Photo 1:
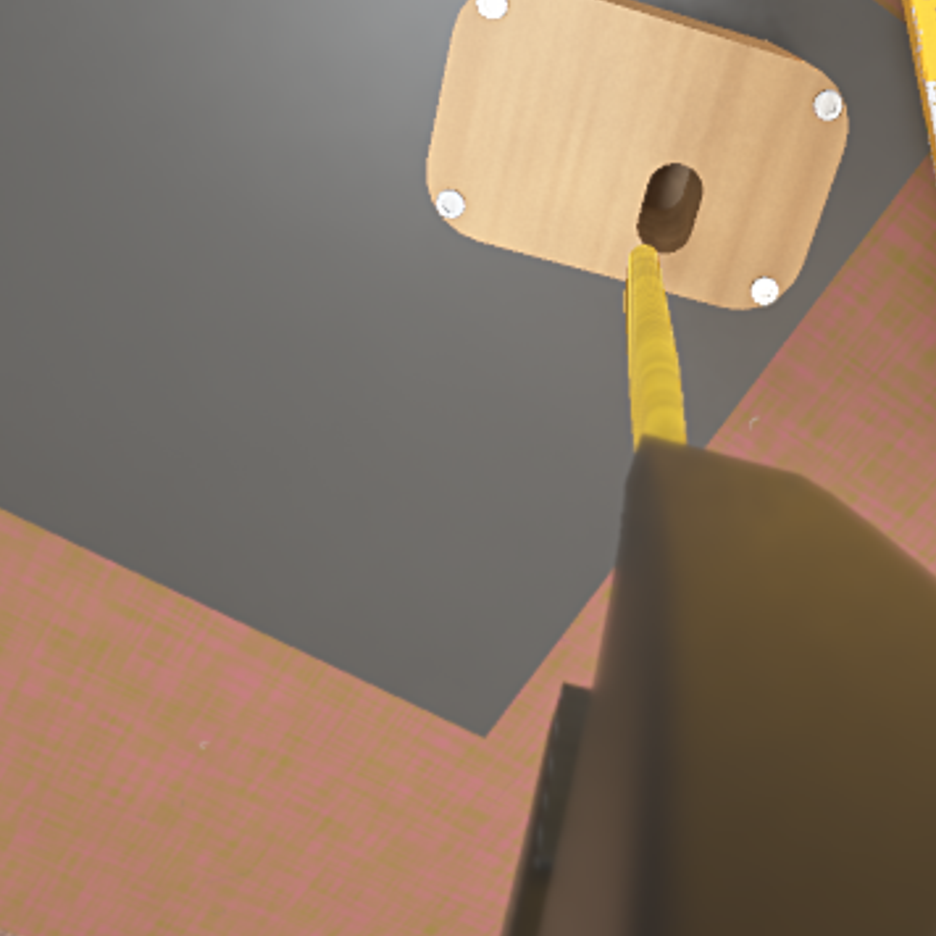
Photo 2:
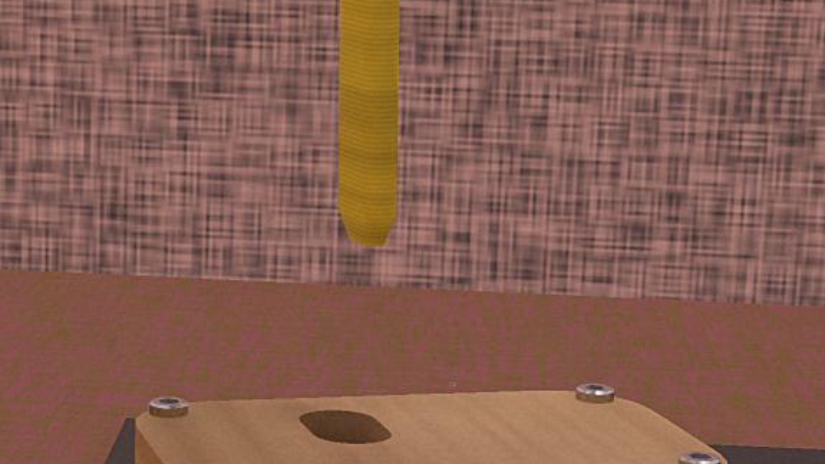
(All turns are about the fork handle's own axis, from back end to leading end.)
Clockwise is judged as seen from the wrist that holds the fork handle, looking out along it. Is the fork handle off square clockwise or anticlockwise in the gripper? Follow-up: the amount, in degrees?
Anticlockwise, 9°

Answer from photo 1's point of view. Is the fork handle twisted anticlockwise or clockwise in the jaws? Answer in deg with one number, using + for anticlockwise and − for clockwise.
+9
